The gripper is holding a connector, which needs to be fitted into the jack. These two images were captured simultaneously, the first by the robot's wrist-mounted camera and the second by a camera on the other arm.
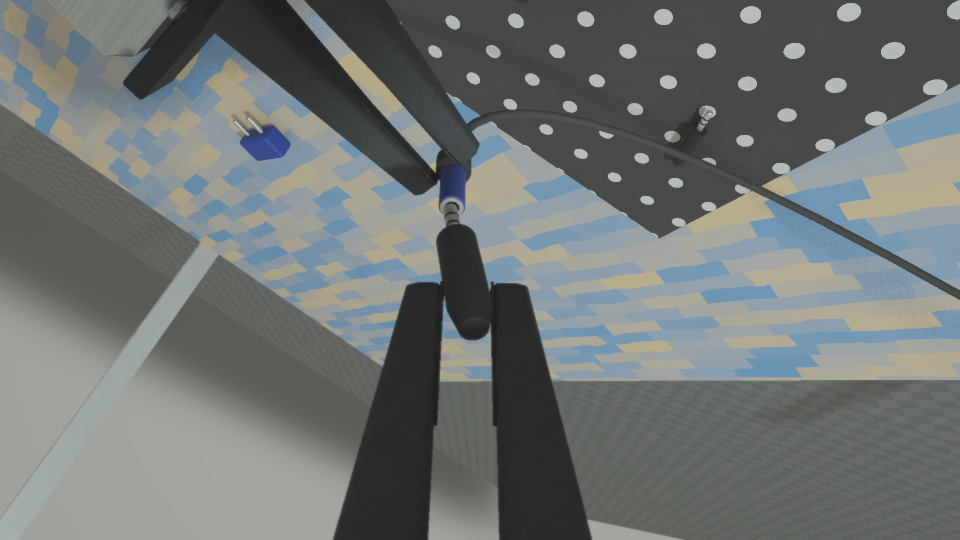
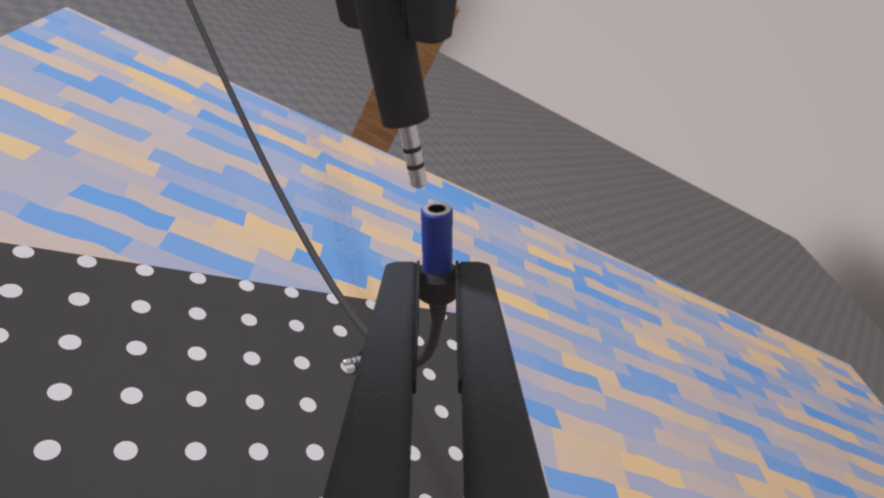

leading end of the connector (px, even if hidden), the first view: [449, 208]
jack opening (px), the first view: [451, 207]
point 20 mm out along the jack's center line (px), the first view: [449, 258]
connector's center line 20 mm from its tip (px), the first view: [459, 256]
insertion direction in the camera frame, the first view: [0.00, -0.68, 0.74]
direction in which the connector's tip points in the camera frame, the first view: [-0.14, -0.60, 0.78]
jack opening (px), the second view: [436, 208]
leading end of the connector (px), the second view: [419, 185]
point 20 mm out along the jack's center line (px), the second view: [435, 119]
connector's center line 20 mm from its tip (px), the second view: [399, 88]
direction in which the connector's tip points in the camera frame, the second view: [0.17, 0.84, 0.51]
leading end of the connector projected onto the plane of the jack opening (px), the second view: [420, 218]
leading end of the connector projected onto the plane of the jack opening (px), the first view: [450, 190]
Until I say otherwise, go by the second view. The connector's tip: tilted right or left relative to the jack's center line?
right
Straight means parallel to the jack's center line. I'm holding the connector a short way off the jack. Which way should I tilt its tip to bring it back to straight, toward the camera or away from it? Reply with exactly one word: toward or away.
away
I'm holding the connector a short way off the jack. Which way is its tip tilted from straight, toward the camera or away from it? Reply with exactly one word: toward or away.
toward
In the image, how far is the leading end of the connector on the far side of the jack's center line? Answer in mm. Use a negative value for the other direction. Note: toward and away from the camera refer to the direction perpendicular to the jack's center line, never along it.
-4.0
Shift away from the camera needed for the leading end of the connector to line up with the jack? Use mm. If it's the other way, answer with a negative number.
4.0
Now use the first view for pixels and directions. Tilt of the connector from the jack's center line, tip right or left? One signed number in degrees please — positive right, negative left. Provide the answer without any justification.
-7.6
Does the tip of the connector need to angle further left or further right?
Further right
